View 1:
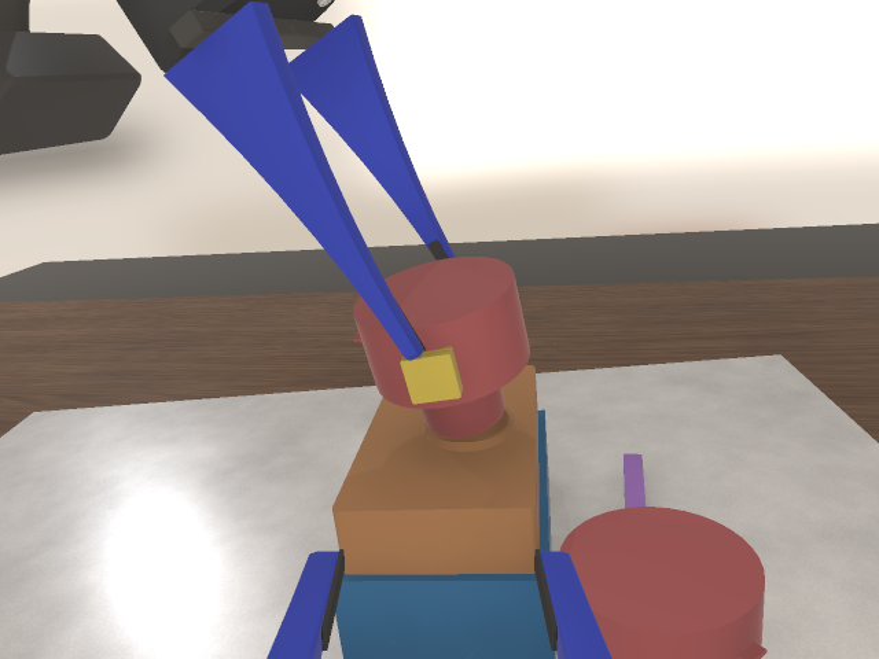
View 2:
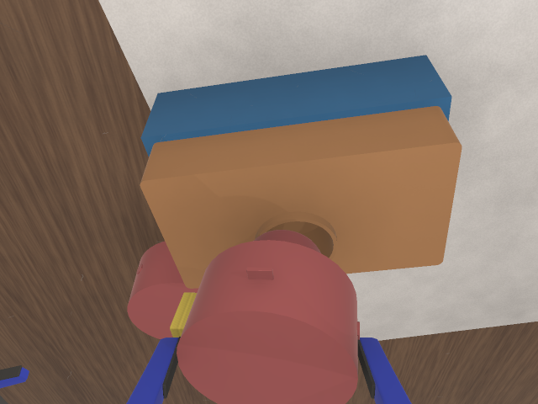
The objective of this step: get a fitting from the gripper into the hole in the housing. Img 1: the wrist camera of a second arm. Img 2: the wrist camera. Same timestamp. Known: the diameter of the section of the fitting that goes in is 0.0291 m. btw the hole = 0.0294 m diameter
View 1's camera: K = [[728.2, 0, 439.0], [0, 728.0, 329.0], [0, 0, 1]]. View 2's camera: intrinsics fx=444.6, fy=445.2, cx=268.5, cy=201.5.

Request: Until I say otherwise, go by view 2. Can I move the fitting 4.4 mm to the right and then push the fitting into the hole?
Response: Not yet. Swing the fitting's tail end 8 degrees to the right and 6 degrees further from the camera, pivoting on its tip. Then make that move, and slide it straight in.
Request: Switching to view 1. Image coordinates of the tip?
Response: x=465, y=414
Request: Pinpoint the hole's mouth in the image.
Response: x=469, y=421
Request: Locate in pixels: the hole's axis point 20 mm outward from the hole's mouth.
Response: x=464, y=370
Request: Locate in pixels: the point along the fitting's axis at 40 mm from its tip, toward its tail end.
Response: x=439, y=315
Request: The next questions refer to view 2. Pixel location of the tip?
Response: x=285, y=257
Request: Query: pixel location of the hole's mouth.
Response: x=296, y=248
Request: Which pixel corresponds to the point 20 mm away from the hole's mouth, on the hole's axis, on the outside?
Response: x=298, y=289
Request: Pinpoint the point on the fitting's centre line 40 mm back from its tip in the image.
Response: x=269, y=345
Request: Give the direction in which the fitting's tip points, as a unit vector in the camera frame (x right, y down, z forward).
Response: [0.15, -0.59, 0.80]
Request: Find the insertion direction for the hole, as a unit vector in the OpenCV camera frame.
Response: [0.00, -0.67, 0.74]
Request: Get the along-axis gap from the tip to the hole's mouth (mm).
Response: 4.7 mm
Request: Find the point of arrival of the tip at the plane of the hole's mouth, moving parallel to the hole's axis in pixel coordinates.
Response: x=284, y=248
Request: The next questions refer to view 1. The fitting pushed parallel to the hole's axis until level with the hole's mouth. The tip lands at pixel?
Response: x=467, y=426
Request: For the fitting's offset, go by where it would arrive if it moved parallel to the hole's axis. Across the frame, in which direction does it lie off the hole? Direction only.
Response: left
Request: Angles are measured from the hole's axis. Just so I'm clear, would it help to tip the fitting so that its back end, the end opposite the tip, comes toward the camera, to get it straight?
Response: No
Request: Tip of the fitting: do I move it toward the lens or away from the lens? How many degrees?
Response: Toward the lens, 7°
